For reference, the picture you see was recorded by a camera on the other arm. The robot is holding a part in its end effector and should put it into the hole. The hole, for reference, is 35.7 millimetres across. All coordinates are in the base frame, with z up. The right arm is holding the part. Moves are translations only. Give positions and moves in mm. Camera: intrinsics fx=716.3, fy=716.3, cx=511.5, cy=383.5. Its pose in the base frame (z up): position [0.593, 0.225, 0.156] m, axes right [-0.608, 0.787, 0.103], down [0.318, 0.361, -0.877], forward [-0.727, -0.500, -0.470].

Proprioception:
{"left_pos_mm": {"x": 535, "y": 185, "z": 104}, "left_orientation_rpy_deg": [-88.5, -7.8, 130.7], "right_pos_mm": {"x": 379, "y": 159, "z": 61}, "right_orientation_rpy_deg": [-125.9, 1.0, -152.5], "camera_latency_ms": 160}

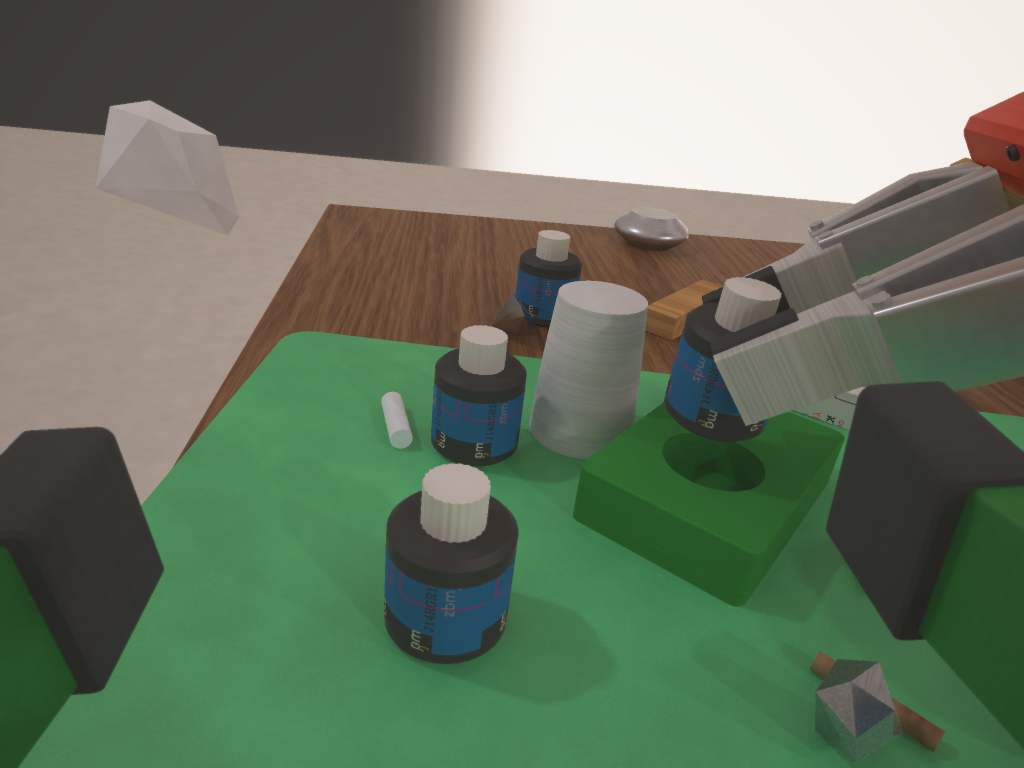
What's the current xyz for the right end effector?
{"x": 379, "y": 159, "z": 61}

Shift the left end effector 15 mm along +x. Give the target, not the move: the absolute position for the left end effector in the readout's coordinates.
{"x": 550, "y": 185, "z": 104}

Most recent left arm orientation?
[-88.5, -7.8, 130.7]
